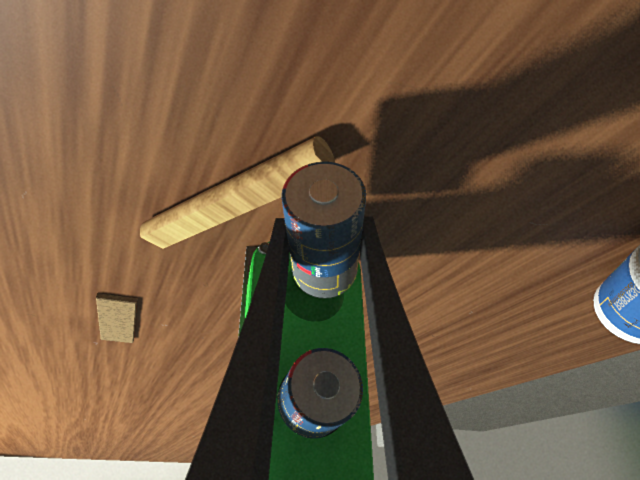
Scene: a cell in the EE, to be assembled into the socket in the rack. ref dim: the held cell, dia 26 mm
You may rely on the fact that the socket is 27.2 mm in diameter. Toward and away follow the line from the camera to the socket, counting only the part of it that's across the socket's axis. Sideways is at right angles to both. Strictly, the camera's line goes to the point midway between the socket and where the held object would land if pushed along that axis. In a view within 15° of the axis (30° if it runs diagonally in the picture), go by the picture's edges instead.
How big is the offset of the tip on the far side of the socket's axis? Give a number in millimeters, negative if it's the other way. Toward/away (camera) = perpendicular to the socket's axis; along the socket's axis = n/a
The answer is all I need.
+3.9
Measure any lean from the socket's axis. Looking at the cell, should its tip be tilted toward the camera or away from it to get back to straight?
toward
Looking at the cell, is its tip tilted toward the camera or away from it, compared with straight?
away
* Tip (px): (324, 268)
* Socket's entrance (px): (313, 291)
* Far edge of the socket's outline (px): (324, 266)
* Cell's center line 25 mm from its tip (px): (324, 236)
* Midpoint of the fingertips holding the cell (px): (324, 235)
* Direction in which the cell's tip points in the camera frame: [0.03, 0.51, 0.86]
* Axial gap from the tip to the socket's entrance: 15.0 mm
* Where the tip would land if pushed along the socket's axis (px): (317, 284)
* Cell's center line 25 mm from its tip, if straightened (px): (340, 236)
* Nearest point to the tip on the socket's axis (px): (320, 275)
